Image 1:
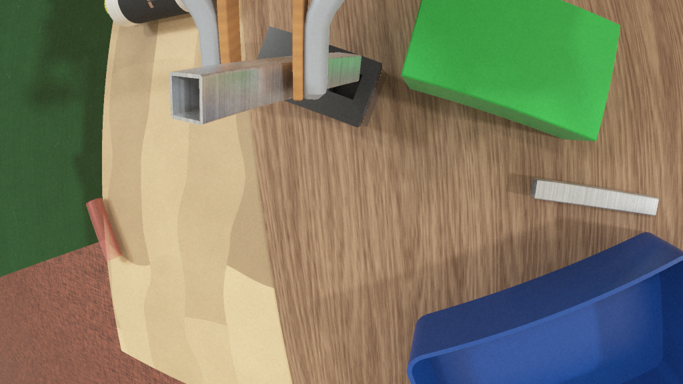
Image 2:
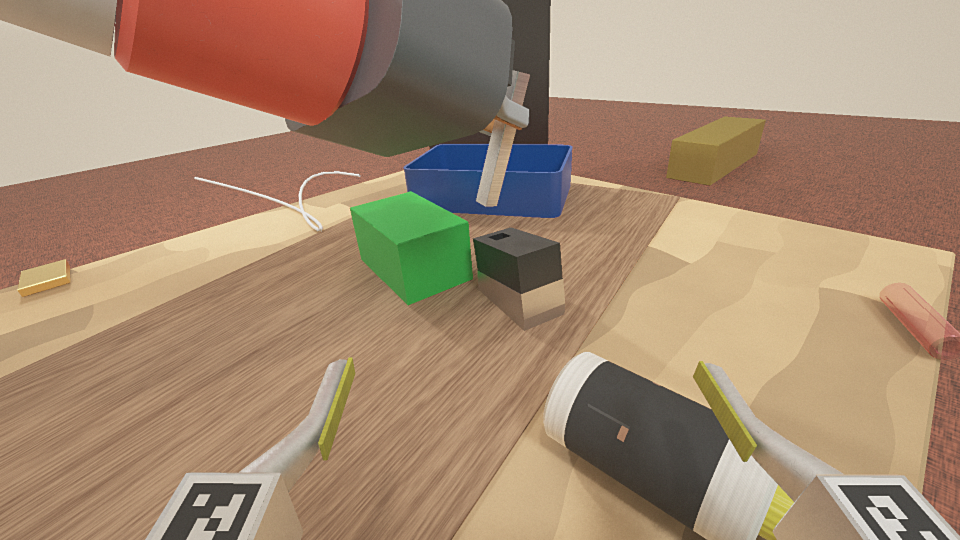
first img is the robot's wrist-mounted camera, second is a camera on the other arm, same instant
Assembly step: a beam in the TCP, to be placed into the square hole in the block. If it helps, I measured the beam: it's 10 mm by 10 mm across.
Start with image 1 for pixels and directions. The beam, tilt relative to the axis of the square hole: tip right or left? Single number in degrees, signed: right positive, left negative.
+19.0

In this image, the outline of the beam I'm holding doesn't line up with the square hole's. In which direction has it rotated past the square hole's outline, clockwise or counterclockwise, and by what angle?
Counterclockwise, 11.4°.

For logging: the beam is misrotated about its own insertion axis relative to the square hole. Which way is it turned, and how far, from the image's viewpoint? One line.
counterclockwise 11.4 degrees

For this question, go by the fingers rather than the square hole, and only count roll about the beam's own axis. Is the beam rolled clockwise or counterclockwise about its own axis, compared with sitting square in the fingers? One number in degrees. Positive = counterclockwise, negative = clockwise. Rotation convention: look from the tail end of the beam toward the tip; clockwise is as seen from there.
-2.8

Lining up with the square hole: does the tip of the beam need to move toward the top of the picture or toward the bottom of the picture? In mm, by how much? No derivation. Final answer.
Down, 4.4 mm

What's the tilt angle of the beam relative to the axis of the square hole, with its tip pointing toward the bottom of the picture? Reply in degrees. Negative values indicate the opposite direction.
-9.7

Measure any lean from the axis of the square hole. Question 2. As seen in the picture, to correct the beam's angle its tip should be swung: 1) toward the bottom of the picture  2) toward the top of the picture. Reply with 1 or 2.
1
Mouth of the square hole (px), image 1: [345, 82]
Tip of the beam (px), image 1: [347, 66]
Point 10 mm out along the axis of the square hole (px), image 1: [342, 81]
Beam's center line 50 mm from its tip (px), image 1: [266, 80]
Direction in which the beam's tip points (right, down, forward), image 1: [0.43, -0.36, 0.83]
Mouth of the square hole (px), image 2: [499, 236]
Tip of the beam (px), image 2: [486, 203]
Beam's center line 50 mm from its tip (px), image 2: [506, 122]
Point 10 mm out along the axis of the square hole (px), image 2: [497, 221]
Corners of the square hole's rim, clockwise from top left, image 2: [487, 237], [502, 232], [511, 235], [496, 240]
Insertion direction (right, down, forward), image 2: [0.14, 0.92, 0.36]
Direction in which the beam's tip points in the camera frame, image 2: [-0.22, 0.87, 0.43]
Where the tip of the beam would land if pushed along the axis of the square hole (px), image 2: [491, 238]
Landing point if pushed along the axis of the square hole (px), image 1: [353, 72]
